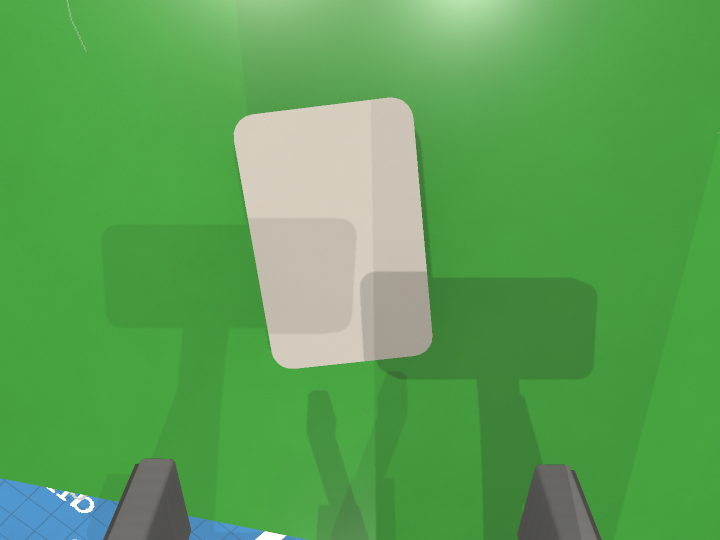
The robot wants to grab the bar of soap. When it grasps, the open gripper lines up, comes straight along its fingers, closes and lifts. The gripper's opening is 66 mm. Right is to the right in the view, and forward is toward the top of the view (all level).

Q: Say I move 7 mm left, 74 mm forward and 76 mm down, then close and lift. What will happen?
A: The fingers miss it, and close on air.

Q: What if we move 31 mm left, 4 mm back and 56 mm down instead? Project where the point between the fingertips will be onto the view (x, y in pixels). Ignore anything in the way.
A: [252, 378]
